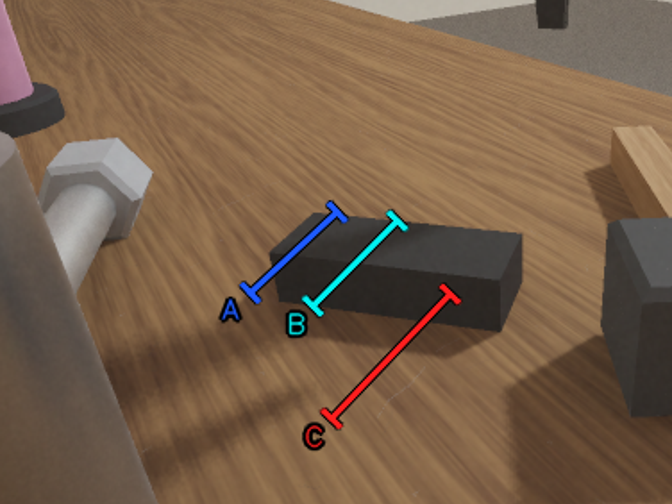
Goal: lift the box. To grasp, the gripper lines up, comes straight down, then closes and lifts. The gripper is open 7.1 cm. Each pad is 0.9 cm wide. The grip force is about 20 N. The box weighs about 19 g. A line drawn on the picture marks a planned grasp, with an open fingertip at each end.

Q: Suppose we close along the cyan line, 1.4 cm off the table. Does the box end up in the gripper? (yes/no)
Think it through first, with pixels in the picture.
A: Open fingertips: (312, 306) and (397, 220)
Way in: clear.
The fingers overlap it by 0.9 cm from their tips.
Width at the pads: 3.6 cm
Once gripped, the pads press on it head-on.
Weight: about 19 g
Center of mass: (400, 267), 1.7 cm horizontally from the middle of where it's gripped
The pads can hold that.
Answer: yes
